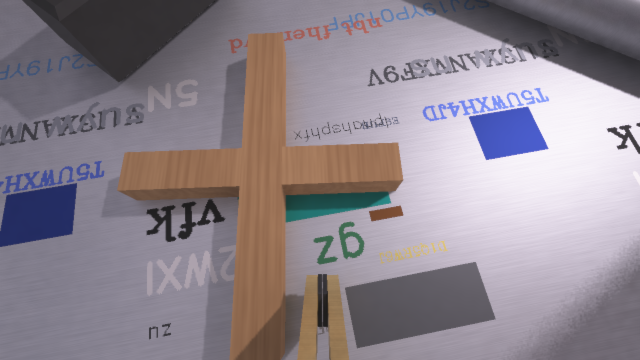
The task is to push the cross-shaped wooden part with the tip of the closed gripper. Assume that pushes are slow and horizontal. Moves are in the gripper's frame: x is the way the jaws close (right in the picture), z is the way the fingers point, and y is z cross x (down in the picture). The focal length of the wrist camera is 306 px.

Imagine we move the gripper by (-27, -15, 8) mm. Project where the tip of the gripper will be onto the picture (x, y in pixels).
(250, 241)

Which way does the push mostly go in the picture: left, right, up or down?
left

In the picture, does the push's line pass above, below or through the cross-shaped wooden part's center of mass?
Below it

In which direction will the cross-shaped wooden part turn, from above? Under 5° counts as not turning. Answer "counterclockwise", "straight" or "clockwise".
clockwise
